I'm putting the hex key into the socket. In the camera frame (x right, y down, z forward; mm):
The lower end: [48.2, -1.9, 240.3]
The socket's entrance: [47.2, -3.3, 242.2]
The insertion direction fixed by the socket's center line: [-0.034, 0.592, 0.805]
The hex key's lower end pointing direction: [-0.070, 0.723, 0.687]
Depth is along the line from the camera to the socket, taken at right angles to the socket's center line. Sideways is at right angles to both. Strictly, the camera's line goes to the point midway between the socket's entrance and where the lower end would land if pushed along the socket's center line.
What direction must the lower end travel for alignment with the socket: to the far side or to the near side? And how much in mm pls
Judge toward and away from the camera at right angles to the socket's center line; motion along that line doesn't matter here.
Far side, 2 mm
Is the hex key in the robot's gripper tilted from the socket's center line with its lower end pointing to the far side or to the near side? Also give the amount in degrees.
Near side, 10.2 degrees
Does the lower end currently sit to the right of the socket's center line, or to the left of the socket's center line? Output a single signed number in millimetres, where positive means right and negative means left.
2
